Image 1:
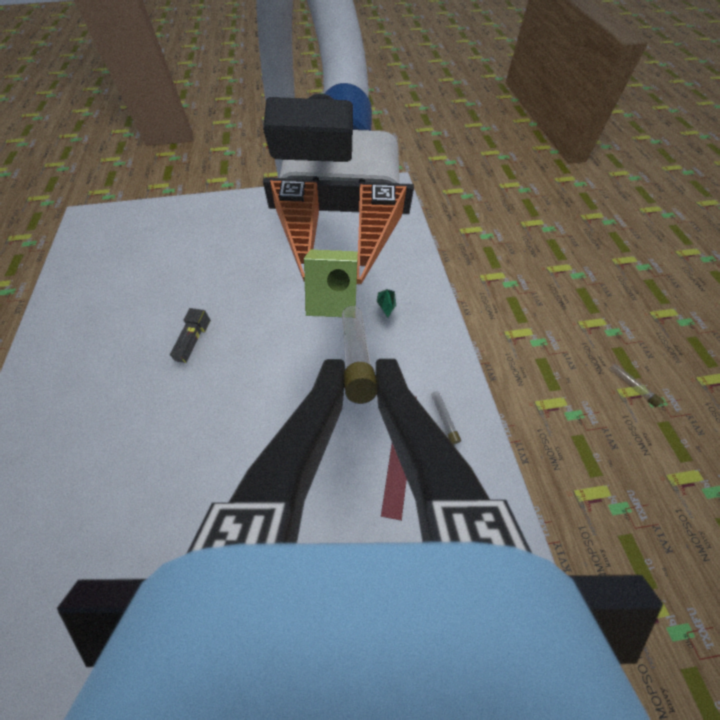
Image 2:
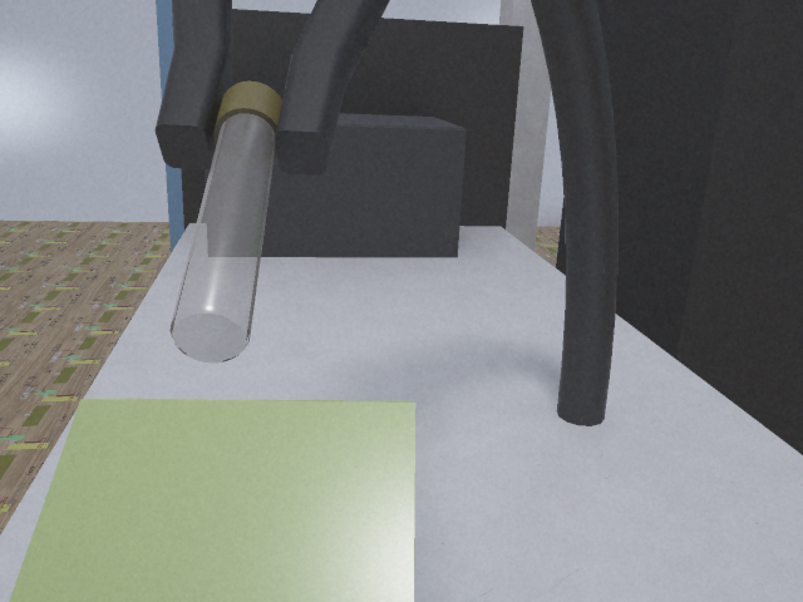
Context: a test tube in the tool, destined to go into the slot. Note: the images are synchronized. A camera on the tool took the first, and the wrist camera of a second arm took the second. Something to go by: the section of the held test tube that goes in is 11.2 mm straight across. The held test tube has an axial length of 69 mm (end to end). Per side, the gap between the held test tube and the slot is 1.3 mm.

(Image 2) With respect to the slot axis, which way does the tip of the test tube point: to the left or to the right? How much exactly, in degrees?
2° right
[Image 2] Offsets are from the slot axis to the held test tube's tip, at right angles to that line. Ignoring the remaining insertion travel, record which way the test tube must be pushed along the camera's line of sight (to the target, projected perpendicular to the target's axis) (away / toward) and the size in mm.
Toward, 15 mm
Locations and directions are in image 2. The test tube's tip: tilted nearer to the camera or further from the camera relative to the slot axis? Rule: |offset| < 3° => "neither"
Nearer
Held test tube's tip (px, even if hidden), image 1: (351, 314)
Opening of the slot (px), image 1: (338, 280)
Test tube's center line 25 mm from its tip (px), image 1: (354, 336)
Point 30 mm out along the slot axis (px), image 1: (335, 294)
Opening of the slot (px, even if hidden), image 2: (224, 456)
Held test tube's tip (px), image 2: (209, 338)
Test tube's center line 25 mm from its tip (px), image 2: (229, 233)
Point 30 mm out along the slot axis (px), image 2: (264, 253)
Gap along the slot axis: 25 mm
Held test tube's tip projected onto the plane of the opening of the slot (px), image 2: (170, 504)
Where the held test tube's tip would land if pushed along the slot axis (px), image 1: (352, 301)
